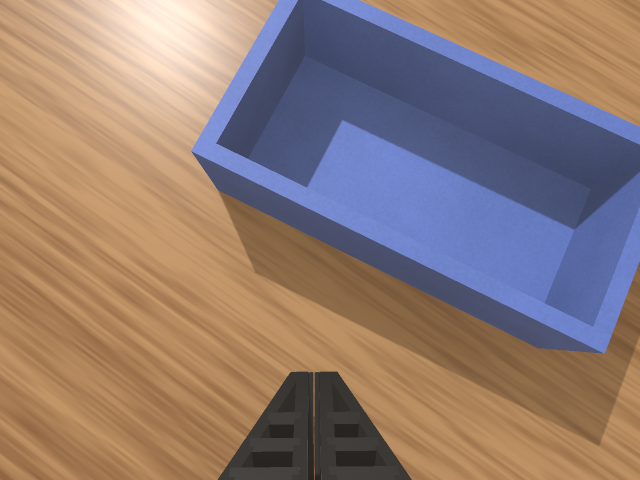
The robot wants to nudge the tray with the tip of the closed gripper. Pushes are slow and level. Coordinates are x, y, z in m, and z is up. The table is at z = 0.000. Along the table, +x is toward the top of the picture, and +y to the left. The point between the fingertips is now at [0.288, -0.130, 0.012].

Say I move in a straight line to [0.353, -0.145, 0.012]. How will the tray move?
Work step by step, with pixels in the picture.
The push goes from [314, 384] to [368, 127].
In the picture, it goes mostly up.
The center of mass is at [420, 175].
The push's line passes left of the center of mass.
Pushing up, left of the center of mass, turns it clockwise.
Answer: It slides, and turns clockwise by about 30° (seen from above).
